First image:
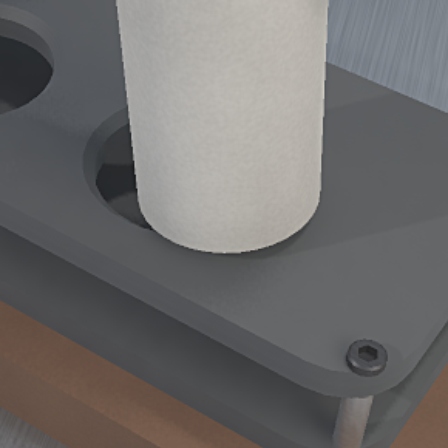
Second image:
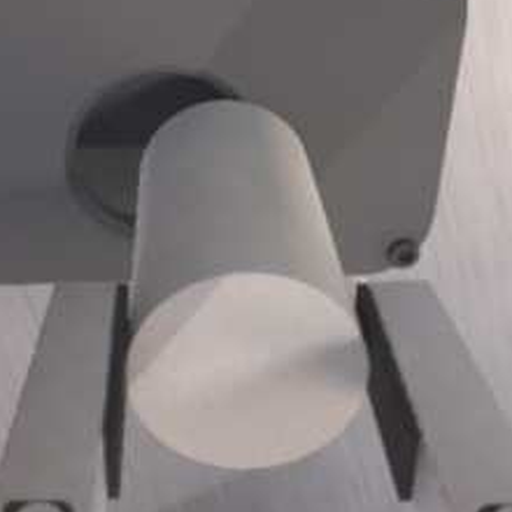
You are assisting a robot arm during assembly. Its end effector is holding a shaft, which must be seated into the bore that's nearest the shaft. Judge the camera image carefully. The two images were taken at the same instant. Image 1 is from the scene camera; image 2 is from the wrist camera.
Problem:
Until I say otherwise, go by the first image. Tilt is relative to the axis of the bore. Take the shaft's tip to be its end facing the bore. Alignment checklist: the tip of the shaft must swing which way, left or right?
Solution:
left
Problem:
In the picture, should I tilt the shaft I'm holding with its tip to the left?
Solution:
Yes
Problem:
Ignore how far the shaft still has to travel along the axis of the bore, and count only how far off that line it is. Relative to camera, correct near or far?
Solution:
Far
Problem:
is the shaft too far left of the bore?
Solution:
no
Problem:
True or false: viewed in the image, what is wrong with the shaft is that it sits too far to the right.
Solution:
True
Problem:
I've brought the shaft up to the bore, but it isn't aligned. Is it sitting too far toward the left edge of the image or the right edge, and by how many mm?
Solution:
The right edge, 8.0 mm
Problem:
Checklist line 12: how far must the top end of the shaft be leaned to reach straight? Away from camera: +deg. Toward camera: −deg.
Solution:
-3°
